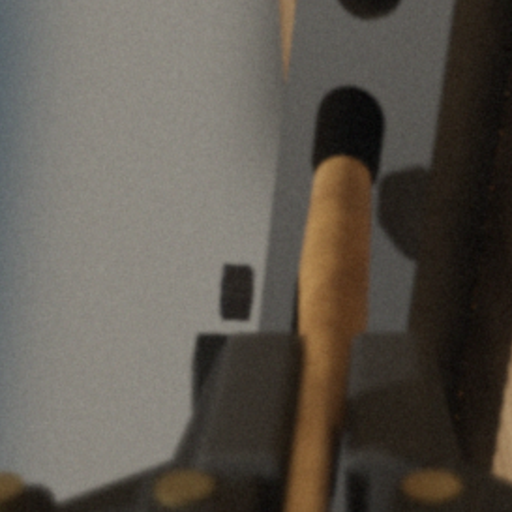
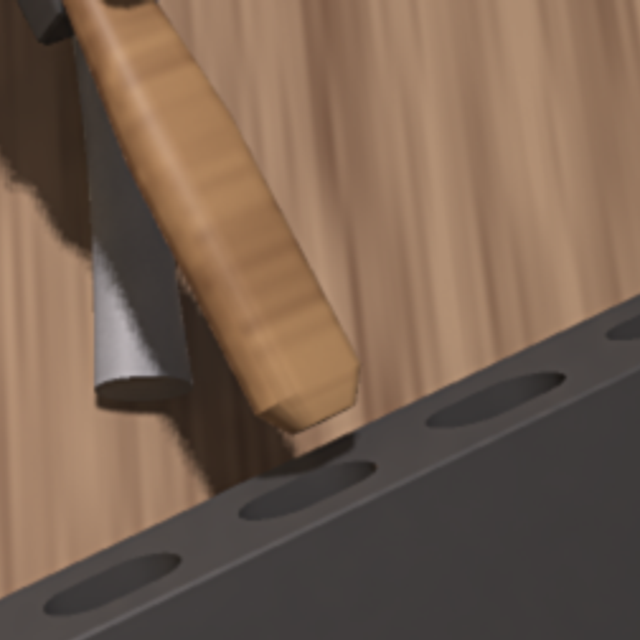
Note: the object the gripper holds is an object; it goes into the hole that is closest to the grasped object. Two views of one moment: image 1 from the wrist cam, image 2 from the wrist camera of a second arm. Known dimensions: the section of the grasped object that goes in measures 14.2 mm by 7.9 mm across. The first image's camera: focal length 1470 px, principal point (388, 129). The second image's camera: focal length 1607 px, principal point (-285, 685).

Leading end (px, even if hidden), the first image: (343, 196)
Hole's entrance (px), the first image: (347, 142)
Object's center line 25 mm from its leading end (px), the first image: (337, 258)
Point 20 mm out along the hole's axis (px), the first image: (292, 174)
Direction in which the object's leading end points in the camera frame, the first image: [0.00, -0.26, 0.96]
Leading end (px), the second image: (324, 420)
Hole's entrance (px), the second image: (306, 490)
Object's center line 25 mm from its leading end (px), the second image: (228, 234)
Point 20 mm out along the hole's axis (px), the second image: (260, 329)
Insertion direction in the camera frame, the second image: [0.37, 0.88, 0.29]
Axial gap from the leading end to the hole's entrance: 6 mm
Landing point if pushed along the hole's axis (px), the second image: (337, 467)
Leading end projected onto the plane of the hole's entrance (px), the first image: (359, 186)

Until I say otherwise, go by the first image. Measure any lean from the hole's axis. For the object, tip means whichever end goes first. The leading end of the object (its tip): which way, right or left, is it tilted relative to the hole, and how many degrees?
Left, 20.2°

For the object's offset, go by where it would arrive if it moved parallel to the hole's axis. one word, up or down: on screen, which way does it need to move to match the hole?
up

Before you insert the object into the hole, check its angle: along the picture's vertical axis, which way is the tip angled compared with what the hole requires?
Up

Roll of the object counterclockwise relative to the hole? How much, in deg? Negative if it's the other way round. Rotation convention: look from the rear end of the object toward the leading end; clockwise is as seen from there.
7.5

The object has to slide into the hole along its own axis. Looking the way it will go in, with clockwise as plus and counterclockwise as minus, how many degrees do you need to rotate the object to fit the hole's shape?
+7.5°

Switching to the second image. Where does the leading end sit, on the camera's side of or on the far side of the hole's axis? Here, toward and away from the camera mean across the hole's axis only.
Far side

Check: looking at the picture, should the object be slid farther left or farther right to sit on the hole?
Farther left

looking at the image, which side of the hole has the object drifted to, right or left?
right
